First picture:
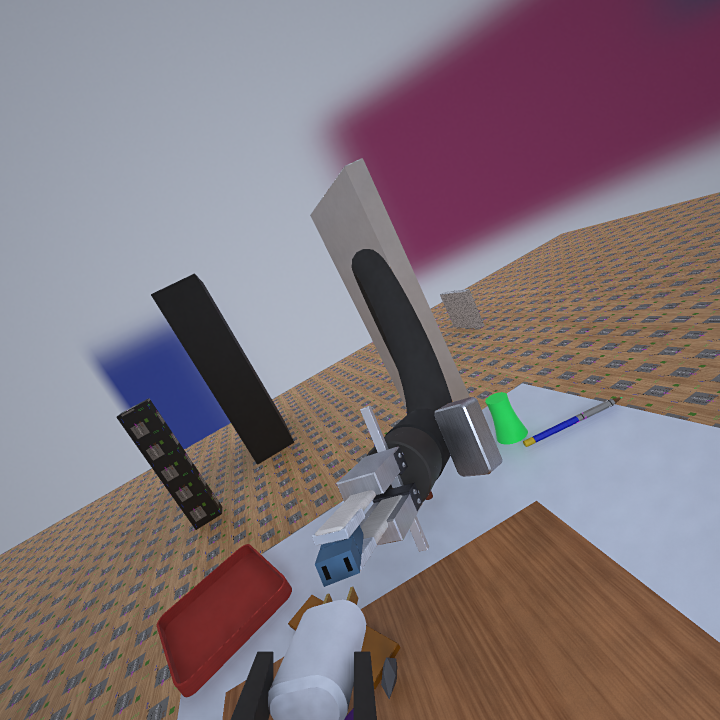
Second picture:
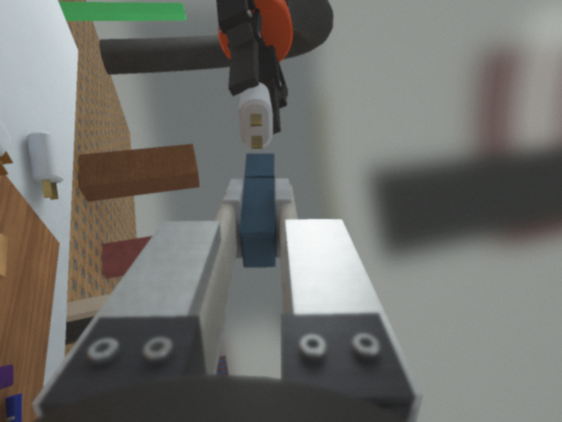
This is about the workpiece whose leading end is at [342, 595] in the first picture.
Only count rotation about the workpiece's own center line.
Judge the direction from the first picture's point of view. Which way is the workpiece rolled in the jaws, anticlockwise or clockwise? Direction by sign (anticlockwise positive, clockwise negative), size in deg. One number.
24

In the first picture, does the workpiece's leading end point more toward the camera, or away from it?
Away

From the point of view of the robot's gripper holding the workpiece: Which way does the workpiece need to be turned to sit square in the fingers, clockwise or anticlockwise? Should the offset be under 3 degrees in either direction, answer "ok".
Clockwise

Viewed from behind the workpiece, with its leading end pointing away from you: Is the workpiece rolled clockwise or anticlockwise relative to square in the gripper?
Anticlockwise

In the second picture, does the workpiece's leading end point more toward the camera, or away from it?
Toward
